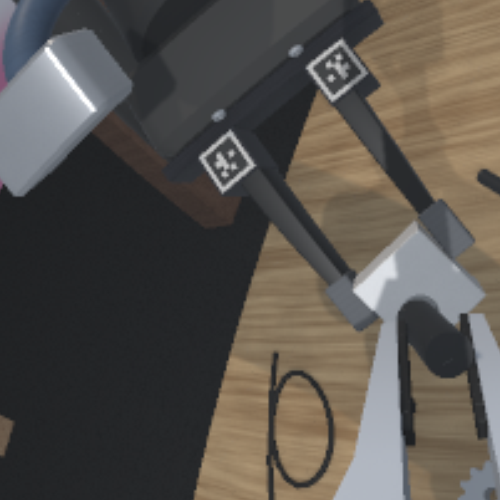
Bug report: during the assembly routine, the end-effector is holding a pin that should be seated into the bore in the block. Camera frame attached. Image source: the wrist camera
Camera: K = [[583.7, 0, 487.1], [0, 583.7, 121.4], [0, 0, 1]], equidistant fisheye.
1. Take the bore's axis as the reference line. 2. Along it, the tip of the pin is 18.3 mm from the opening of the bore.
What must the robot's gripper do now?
Tilt the pin's tail end 10 deg left and 4 deg away from the camera, pivoting on its tip. Shift the pin 1 mm right and 5 mm away from the camera. Then push it straight in.
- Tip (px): [416, 318]
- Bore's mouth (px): [419, 313]
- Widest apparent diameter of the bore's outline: 39 px
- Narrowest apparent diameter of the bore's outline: 36 px
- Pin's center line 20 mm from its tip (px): [434, 338]
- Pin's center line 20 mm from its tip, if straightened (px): [421, 345]
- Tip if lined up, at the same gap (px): [423, 334]
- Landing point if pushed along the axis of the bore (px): [413, 299]
